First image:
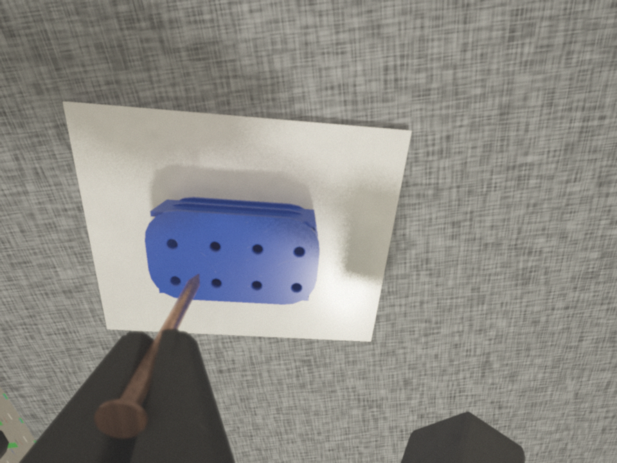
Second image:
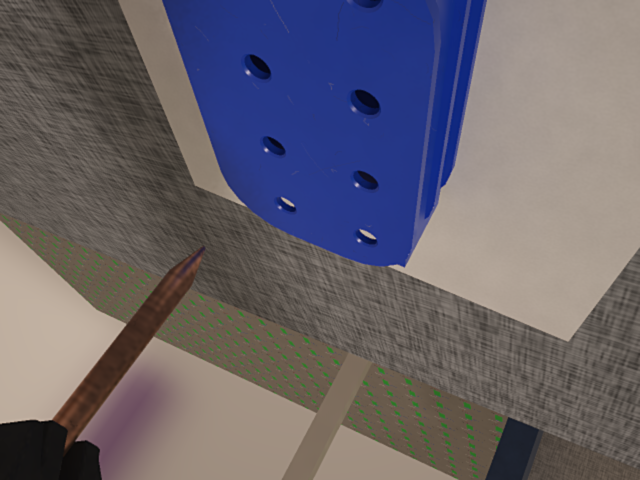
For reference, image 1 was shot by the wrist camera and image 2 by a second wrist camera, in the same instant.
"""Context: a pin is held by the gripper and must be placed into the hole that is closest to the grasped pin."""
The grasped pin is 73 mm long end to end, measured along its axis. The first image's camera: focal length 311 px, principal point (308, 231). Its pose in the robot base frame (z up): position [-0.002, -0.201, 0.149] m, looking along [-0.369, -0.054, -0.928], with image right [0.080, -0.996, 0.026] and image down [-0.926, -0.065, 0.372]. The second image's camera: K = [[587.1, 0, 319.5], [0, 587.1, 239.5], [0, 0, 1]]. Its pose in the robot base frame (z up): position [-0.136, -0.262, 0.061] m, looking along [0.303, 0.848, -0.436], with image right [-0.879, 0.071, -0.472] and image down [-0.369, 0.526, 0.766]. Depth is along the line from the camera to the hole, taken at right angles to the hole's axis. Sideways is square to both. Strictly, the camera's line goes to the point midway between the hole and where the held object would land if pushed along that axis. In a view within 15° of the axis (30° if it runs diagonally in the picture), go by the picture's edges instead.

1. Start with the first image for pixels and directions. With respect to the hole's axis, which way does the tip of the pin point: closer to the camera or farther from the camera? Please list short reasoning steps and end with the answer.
Tip at (198, 274)
50 mm back along its center line: (157, 352)
If it were straight, that would be at (150, 353)
The difference has a component of 3.3 px closer to the camera
At about 2.45 px/mm, that's 3.3 / 2.45 = 1.3 mm
Its back end leans asin(1.3 / 50) = 1° that way, so its tip points farther from the camera
Final answer: Farther
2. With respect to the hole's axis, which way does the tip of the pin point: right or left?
Left
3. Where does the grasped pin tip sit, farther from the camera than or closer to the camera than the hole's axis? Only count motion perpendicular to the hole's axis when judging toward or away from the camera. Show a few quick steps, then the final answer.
The first image: tip at (198, 274), hole at (214, 246)
The second image: tip at (204, 247), hole at (272, 147)
Let g be the gap along the axis, d the offset away from the first image's camera, and s the offset to the right in the first image
s ≈ 0.1 mm
In the first image it looks 14.7 mm out along the axis: 0.48 g + 0.88 d = 14.7
In the second image it looks 25.2 mm out along the axis: 0.86 g - 0.01 d - 0.51 s = 25.2
Solving: g = 29.4 mm, d = 0.7 mm
Final answer: Farther
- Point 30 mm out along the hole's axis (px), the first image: (198, 273)
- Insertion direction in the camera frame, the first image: [-0.03, -0.37, 0.93]
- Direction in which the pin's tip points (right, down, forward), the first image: [-0.07, -0.37, 0.93]
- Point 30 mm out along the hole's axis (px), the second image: (199, 248)
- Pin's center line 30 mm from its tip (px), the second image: (110, 368)
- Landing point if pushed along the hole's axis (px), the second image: (275, 148)
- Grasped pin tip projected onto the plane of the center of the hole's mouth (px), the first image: (214, 247)
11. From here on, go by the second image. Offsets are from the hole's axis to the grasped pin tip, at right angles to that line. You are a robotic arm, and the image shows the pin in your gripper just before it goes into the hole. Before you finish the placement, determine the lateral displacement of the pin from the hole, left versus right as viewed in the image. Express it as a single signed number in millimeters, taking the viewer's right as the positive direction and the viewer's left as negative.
+0.7 mm
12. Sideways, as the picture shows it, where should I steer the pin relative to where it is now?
Further left
